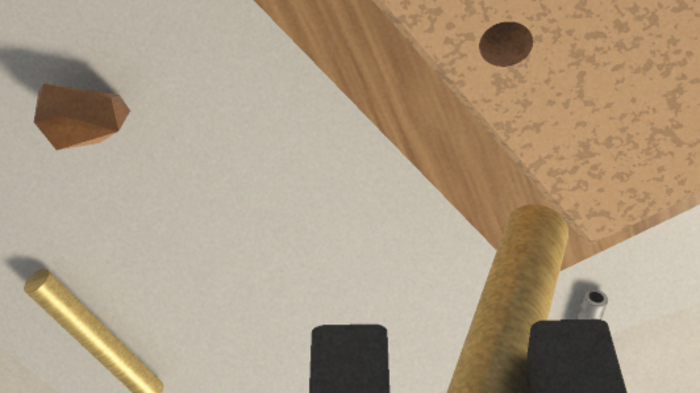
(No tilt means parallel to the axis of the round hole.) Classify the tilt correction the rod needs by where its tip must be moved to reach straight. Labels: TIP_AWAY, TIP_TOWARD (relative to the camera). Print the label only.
TIP_TOWARD

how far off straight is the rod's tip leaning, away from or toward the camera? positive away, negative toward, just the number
+13°

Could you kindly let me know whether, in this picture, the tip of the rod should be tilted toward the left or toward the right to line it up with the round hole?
The tip should be tilted toward the left.

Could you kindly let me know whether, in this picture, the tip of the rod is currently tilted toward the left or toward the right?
The tip is tilted toward the right.

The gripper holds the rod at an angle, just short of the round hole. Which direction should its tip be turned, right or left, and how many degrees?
Left, 16 degrees

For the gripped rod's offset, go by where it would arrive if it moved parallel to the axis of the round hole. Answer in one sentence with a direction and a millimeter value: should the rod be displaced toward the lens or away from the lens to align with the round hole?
It should be displaced 2.1 mm toward the lens.

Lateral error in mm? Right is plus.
-1.9 mm
